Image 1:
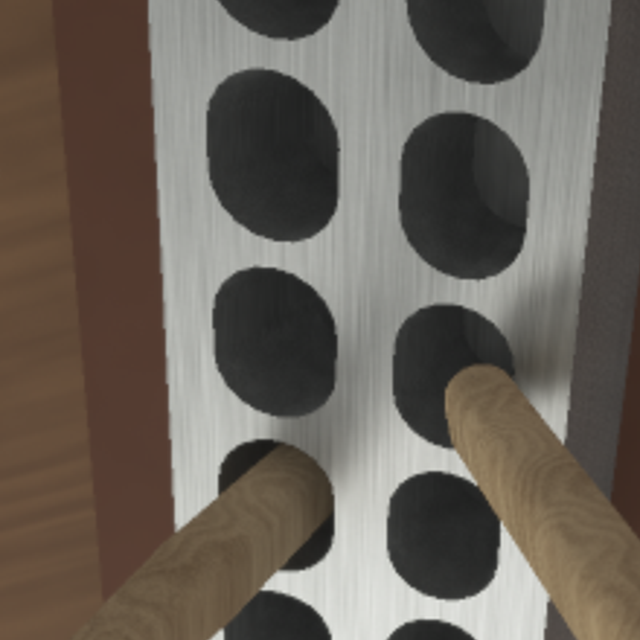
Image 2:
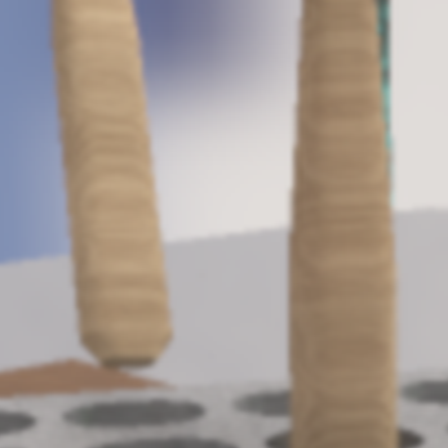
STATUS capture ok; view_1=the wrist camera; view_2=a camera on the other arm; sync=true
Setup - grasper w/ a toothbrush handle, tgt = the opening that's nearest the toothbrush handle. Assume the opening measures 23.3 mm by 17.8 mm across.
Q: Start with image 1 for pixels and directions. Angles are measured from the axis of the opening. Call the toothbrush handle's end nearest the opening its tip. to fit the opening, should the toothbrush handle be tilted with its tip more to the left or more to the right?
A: right
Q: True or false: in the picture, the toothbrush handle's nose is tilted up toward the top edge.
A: True
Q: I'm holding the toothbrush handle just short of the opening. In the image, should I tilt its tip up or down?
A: Down
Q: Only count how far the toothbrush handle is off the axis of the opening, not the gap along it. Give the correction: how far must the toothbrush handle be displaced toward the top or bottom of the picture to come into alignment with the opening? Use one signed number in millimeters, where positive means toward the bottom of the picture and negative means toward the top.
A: -1 mm
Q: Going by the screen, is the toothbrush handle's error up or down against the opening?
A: The error is down on the screen.
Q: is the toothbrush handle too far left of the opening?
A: no
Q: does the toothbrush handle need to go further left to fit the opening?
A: yes
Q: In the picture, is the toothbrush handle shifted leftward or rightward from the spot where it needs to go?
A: It's shifted rightward.
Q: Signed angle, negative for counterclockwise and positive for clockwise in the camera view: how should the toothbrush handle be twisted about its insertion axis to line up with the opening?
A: 12.2°
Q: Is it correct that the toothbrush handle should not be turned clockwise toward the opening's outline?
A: No
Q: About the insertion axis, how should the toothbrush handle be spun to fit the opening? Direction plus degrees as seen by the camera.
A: CW 12.2°
